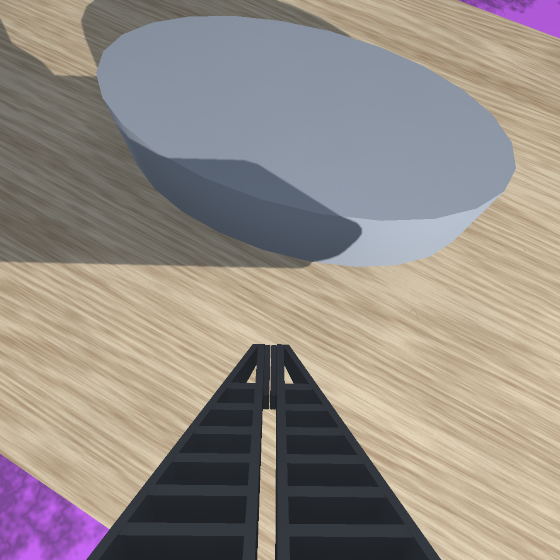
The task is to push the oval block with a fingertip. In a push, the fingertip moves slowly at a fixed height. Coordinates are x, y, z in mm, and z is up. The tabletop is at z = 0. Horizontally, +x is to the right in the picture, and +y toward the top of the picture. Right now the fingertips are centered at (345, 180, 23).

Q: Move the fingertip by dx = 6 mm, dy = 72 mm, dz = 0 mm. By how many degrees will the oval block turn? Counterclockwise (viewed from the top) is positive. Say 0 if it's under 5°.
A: 0
